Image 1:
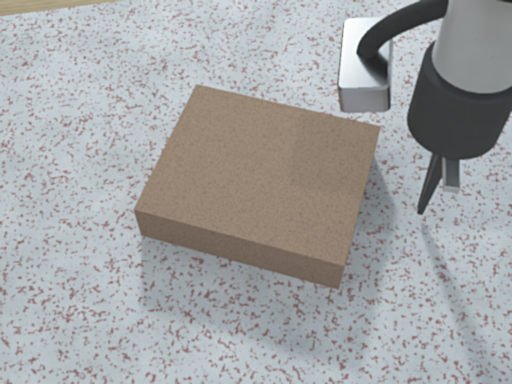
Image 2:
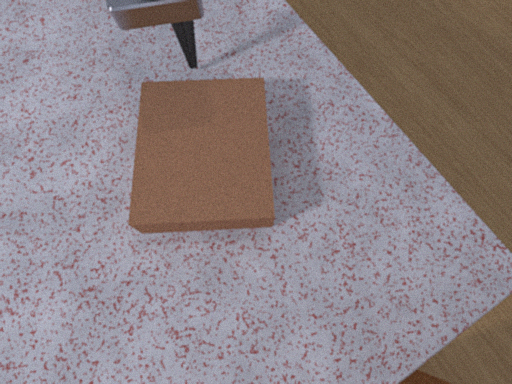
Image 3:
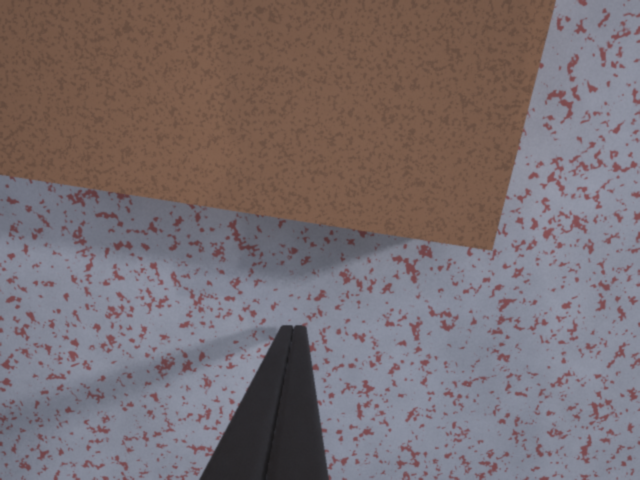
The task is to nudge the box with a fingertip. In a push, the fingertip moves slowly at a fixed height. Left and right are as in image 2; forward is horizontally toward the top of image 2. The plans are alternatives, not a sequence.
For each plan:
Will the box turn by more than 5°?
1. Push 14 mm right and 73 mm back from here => No.
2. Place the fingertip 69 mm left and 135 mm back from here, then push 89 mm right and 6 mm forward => No.
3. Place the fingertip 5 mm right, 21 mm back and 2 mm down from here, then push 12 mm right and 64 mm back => No.
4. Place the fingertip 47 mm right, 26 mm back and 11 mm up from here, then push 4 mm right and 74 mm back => Yes.
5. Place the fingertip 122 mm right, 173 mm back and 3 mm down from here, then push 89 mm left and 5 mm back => Yes.
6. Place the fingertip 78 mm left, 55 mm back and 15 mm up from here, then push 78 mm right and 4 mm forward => Yes.
